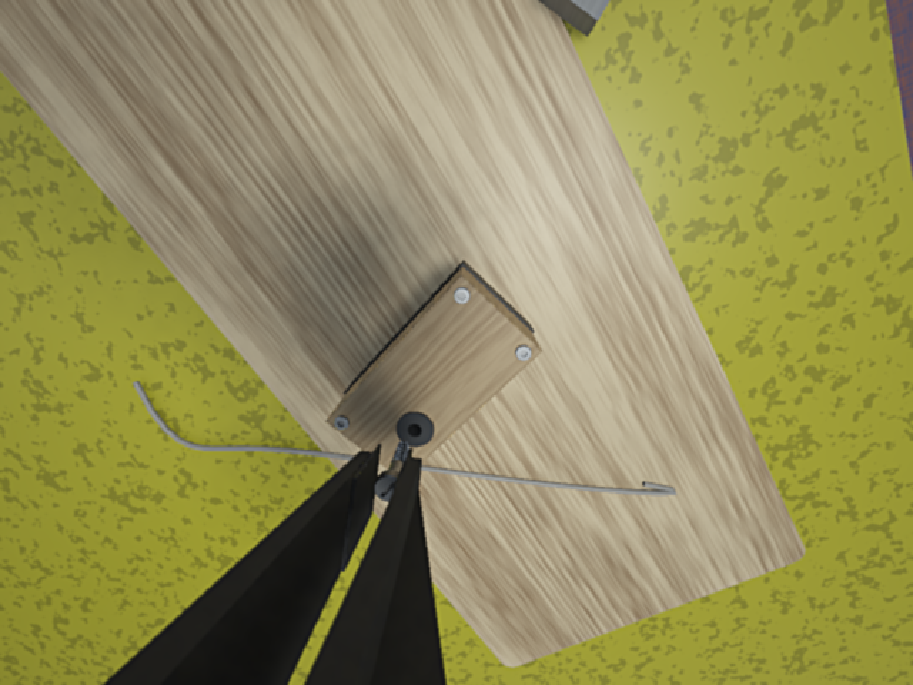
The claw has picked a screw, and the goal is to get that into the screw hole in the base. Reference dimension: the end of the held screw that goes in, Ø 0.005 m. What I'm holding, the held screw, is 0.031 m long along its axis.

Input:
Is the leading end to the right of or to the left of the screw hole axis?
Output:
left
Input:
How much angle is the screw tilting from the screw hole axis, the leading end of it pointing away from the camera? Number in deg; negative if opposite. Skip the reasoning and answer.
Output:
+8
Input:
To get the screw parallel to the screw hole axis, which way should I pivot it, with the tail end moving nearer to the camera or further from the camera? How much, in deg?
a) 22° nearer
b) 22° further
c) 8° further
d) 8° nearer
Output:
c
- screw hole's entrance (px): (414,430)
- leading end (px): (403,445)
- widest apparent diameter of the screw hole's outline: 15 px
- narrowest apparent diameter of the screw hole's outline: 13 px
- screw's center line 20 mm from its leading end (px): (394,471)
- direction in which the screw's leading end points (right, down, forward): [0.02, -0.17, 0.98]
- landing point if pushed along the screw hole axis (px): (408,429)
